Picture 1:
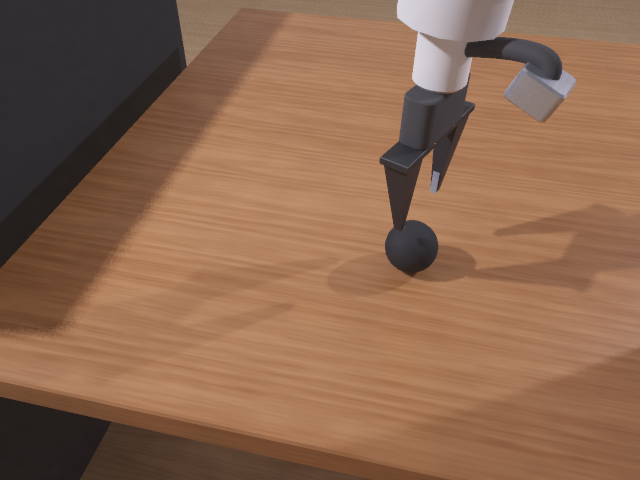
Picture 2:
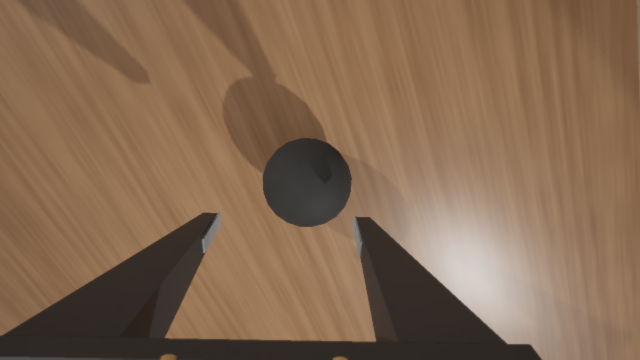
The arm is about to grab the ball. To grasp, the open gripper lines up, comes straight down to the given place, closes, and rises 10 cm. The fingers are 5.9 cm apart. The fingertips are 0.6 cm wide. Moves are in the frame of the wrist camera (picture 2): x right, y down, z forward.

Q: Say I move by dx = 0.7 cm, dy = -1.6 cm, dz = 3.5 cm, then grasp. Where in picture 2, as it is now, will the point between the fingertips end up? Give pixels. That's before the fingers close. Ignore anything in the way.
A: [306, 183]

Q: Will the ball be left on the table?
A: No.
